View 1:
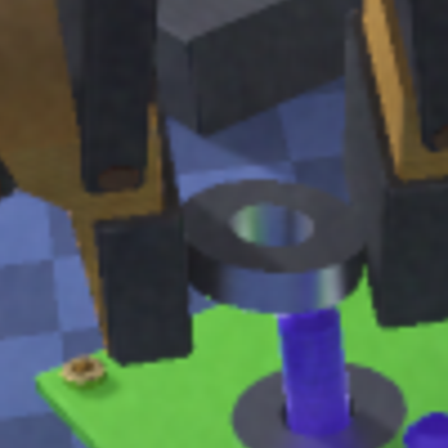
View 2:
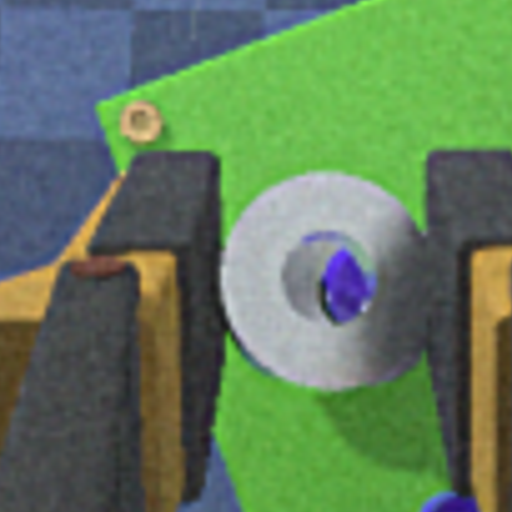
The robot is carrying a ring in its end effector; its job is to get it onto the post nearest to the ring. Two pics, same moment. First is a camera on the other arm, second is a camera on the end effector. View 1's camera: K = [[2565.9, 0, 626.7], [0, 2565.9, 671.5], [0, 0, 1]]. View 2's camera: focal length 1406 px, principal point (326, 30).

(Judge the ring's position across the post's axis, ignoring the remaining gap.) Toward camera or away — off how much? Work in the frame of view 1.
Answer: 3 mm toward the camera.
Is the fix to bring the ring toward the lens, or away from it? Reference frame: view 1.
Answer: Away from the lens, 3 mm.
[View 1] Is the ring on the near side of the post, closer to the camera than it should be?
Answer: Yes
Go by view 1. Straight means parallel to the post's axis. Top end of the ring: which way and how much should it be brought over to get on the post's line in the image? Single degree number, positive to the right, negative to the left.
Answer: -9°
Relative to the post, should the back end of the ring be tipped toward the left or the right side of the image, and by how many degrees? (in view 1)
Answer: Toward the left side, 9 degrees
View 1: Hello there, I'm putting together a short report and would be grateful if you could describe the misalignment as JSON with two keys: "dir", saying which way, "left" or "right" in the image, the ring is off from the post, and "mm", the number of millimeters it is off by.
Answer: {"dir": "left", "mm": 4}
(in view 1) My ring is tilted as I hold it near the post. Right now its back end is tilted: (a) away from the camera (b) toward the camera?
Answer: a
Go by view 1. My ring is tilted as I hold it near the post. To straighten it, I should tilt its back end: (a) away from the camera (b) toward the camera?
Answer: b
